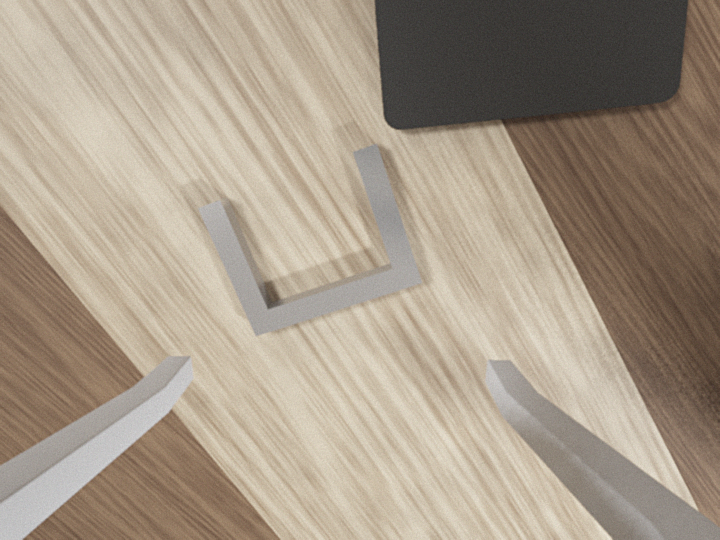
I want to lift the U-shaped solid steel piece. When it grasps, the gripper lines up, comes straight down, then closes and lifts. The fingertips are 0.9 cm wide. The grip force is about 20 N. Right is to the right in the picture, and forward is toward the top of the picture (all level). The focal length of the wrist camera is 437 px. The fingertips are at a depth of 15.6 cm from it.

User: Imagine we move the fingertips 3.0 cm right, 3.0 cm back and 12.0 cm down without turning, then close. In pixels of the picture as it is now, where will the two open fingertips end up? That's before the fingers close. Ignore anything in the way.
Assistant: (317, 317) and (482, 319)

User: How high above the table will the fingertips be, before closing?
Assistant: 0.8 cm

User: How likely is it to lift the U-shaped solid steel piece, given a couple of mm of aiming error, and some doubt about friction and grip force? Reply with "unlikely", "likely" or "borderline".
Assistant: unlikely
